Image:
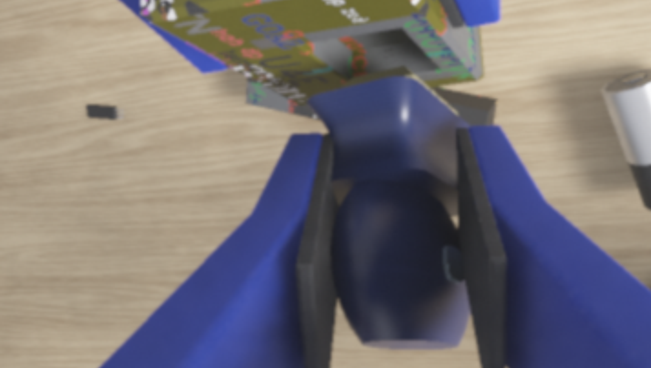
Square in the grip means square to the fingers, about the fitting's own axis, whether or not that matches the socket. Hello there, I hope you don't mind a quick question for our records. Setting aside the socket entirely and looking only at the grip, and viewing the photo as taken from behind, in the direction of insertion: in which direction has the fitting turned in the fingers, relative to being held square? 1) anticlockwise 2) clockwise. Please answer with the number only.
1

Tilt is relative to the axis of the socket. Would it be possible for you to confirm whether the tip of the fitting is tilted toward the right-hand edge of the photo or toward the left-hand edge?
It is tilted toward the left-hand edge.

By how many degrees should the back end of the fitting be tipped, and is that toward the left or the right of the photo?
2°, toward the left.

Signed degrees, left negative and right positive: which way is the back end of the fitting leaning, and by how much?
+2°

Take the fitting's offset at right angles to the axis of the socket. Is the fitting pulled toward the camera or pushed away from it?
pushed

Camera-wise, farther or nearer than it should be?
Farther

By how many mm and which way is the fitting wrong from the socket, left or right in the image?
3.3 mm right

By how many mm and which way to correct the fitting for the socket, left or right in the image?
3.3 mm left

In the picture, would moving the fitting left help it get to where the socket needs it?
Yes

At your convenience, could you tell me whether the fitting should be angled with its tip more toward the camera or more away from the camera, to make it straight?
Toward

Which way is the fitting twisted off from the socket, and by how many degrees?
Counterclockwise, 5°

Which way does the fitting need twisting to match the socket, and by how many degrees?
Clockwise, 5°

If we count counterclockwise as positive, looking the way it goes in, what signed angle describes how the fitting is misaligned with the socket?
5°
